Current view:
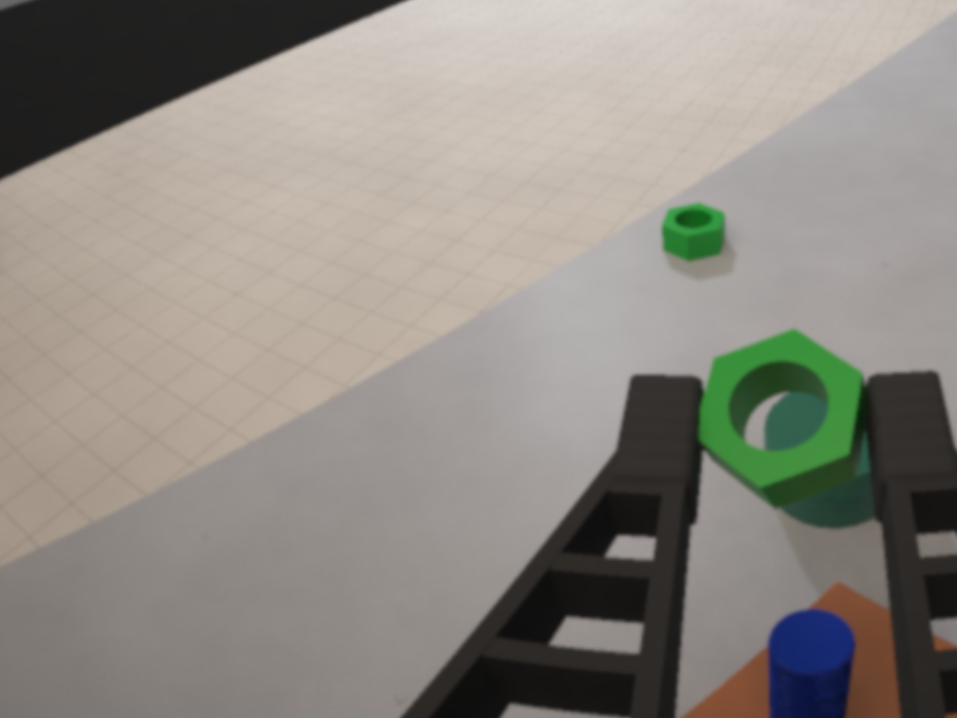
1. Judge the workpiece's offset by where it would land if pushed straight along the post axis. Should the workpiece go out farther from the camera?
No
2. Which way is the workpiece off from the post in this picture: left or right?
left
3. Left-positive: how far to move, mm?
-3.6 mm
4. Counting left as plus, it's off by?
3.6 mm
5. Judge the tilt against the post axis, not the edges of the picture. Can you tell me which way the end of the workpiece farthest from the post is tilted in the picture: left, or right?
Left
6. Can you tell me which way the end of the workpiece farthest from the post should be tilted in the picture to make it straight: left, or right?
Right
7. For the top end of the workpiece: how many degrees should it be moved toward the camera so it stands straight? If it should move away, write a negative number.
-25°
